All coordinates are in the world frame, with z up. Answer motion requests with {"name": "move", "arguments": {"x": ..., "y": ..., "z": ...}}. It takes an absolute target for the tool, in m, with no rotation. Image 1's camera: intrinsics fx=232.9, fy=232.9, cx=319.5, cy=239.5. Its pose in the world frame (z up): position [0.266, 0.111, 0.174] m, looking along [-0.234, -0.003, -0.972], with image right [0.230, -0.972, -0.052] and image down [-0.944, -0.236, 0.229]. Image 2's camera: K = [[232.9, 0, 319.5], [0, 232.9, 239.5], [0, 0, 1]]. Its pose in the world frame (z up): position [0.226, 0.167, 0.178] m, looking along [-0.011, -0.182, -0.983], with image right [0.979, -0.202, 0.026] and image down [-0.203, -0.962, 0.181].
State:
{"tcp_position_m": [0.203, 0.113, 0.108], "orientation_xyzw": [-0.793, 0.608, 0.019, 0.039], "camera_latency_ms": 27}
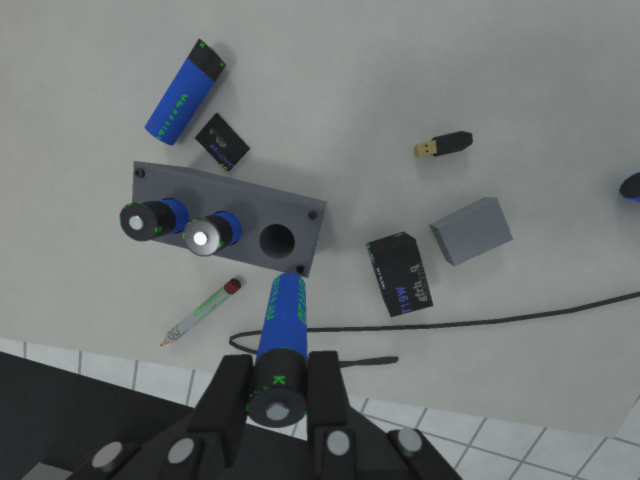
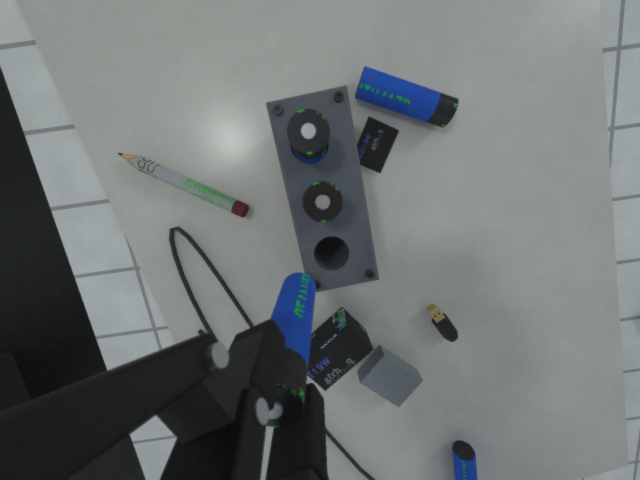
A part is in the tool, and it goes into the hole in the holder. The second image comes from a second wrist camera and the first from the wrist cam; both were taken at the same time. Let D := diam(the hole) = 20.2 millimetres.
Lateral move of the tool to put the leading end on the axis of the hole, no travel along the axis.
{"name": "move", "arguments": {"x": 0.224, "y": 0.126, "z": 0.108}}
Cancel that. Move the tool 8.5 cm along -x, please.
{"name": "move", "arguments": {"x": 0.118, "y": 0.113, "z": 0.108}}
